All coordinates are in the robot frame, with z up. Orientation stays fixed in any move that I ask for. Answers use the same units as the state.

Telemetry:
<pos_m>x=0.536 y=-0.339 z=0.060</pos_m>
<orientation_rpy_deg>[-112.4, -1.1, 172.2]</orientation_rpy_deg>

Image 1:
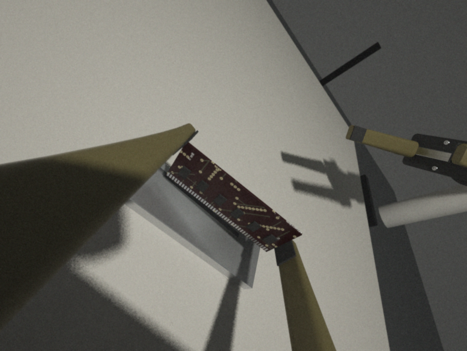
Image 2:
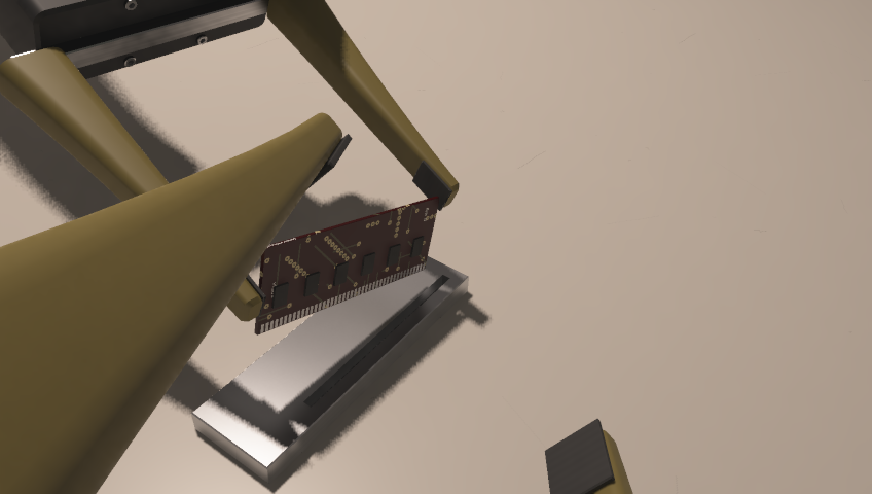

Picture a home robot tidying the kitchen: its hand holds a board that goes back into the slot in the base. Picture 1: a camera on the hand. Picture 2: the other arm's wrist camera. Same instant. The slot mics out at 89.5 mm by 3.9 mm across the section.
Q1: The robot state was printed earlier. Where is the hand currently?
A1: x=0.536 y=-0.339 z=0.060

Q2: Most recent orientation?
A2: [-112.4, -1.1, 172.2]

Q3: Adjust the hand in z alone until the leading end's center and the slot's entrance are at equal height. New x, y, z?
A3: x=0.536 y=-0.339 z=0.041

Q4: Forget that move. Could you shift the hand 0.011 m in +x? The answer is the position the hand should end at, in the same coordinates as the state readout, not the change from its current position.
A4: x=0.547 y=-0.339 z=0.060
